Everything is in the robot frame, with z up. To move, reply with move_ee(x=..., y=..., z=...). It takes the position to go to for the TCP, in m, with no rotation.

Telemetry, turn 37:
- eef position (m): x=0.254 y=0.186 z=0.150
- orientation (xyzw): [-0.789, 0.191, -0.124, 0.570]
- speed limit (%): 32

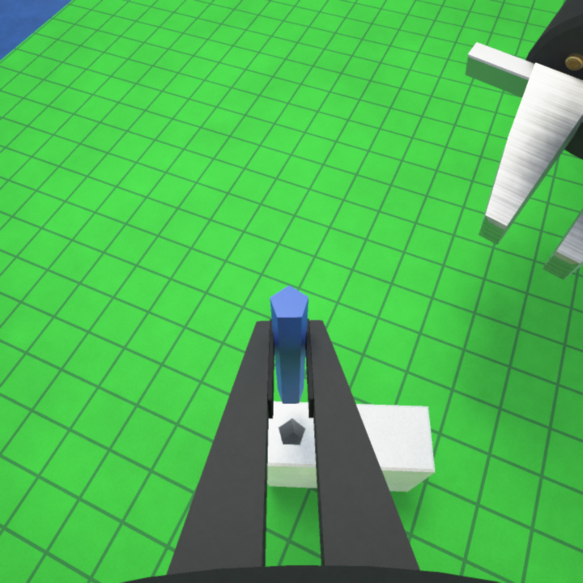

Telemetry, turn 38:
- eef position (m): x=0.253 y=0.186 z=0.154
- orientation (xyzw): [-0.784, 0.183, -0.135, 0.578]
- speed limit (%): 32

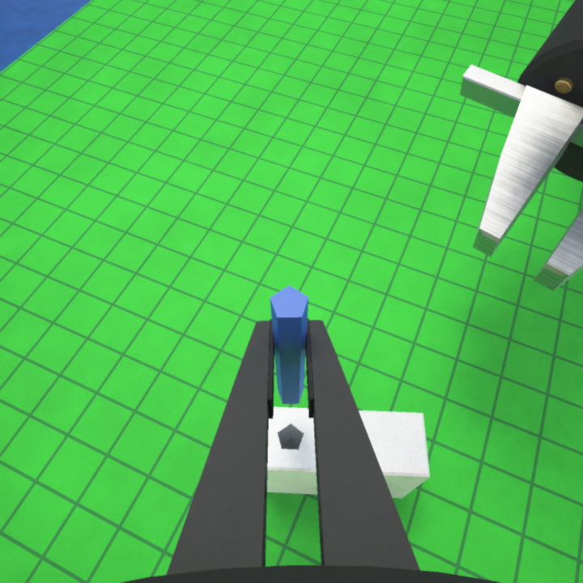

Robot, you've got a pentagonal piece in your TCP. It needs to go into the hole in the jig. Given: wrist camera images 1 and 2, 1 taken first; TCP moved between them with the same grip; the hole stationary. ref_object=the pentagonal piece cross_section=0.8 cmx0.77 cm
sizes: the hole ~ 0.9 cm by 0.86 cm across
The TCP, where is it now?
x=0.253 y=0.186 z=0.154
